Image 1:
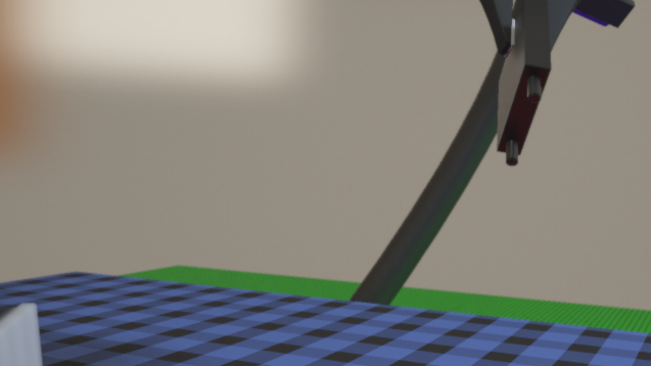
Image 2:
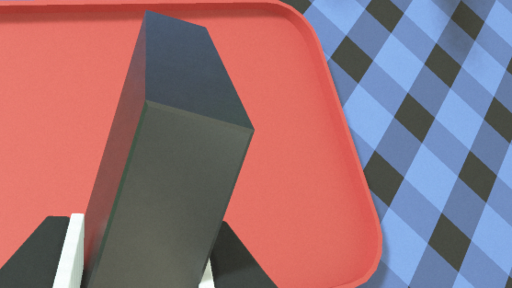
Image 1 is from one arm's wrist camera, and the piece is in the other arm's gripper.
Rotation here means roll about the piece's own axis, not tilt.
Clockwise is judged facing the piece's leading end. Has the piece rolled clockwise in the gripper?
No
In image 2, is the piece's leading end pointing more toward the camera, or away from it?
Away
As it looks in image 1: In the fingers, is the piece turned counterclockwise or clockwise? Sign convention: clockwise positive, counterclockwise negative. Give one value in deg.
-14
